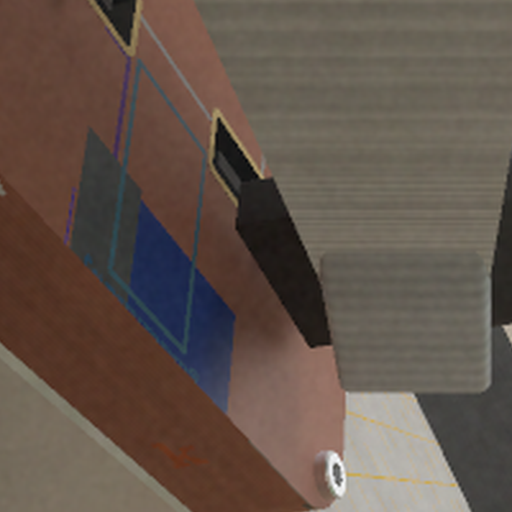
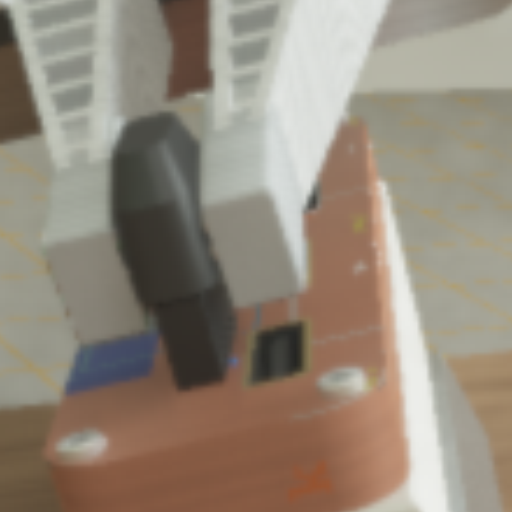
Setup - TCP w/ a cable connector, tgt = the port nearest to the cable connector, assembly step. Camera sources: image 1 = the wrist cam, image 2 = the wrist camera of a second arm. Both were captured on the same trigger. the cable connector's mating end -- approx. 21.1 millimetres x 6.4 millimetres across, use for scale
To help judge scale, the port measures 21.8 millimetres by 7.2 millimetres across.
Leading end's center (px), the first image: [276, 270]
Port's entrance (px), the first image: [260, 205]
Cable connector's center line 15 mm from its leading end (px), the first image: [404, 247]
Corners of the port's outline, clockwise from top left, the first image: [217, 114], [301, 240], [298, 287], [211, 165]
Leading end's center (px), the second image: [209, 356]
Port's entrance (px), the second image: [278, 352]
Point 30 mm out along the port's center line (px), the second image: [217, 130]
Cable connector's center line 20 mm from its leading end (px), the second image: [166, 212]
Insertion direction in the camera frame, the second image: [0.26, 0.88, 0.40]
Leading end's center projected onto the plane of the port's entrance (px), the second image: [213, 370]
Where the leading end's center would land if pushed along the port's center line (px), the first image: [260, 273]
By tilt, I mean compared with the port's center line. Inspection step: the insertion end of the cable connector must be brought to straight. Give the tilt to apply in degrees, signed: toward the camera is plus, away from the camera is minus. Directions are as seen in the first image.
-2°
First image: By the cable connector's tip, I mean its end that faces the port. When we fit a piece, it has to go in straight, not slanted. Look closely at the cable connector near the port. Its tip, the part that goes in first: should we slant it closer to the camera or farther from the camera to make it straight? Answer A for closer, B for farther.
B
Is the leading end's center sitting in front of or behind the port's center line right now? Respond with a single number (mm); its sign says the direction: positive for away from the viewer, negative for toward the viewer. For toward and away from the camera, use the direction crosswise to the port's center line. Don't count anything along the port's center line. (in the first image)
-5
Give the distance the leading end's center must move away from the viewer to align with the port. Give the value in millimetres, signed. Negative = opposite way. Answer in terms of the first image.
+5
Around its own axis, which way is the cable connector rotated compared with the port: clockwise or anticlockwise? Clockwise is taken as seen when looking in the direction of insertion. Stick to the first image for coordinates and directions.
Clockwise
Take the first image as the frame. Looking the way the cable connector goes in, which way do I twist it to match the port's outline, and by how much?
Counterclockwise, 3°
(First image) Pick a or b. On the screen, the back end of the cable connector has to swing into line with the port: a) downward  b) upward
b
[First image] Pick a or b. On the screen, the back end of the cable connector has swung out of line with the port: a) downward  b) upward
a
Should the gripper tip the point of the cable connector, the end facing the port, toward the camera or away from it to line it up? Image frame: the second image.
Toward the camera
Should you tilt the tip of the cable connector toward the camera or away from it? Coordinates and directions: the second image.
toward
